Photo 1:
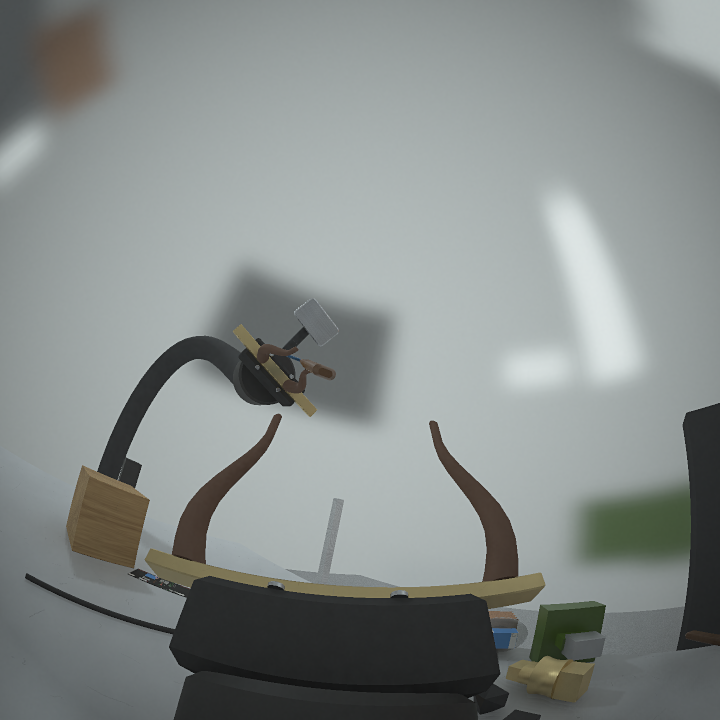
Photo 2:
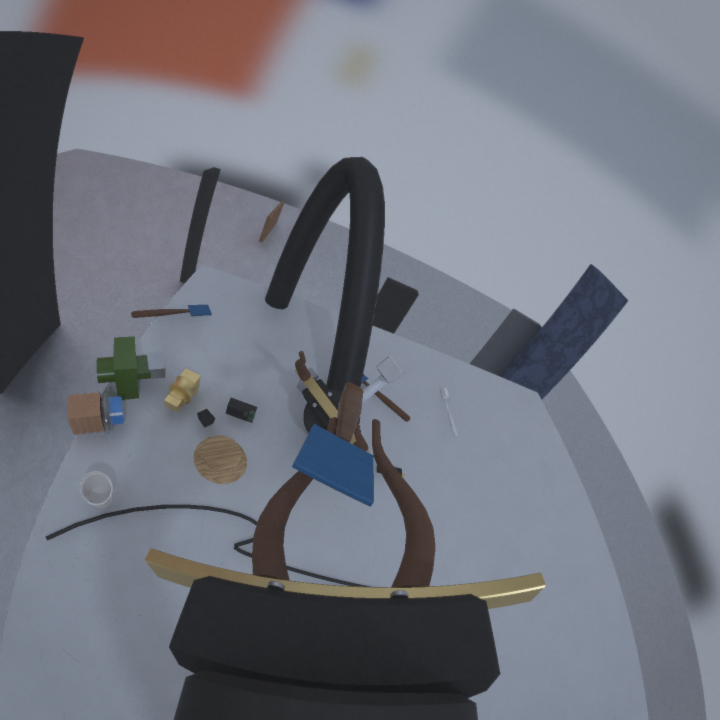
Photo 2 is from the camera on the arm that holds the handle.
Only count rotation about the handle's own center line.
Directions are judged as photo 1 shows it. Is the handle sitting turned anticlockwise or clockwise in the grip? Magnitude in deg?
Anticlockwise, 27.4°

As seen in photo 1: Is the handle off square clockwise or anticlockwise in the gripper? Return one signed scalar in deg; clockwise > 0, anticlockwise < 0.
-27.4

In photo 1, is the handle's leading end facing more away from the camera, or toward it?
Toward
